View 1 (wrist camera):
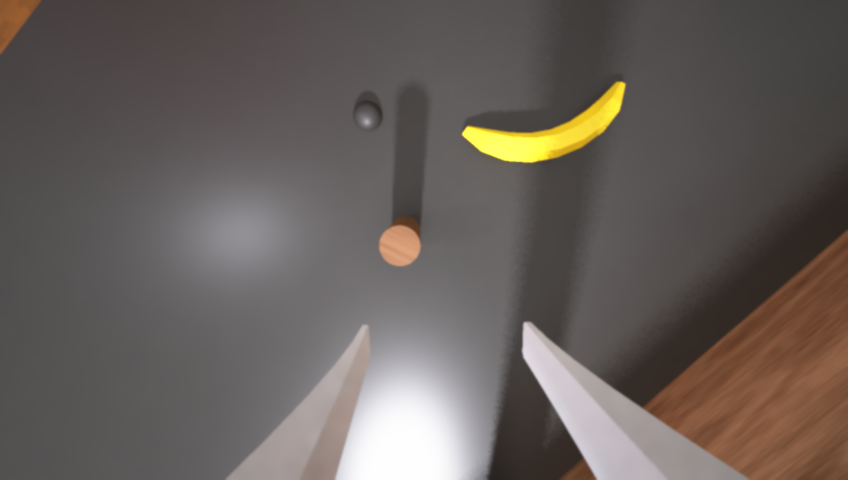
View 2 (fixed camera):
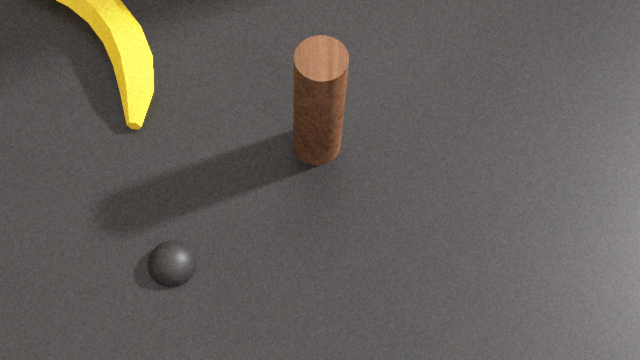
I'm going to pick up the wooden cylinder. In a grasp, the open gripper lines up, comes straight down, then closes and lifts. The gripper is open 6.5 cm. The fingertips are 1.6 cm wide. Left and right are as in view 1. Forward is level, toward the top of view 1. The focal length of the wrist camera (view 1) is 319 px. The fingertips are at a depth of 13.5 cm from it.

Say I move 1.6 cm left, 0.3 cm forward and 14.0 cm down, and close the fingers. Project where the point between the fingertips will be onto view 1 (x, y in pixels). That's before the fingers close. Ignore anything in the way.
(414, 263)

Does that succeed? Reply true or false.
false

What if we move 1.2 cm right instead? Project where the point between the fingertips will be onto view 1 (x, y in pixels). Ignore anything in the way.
(475, 339)

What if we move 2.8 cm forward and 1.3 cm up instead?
(450, 283)

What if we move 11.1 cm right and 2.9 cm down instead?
(655, 312)

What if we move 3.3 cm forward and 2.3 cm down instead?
(443, 253)

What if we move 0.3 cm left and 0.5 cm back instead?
(440, 351)

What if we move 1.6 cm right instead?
(484, 339)
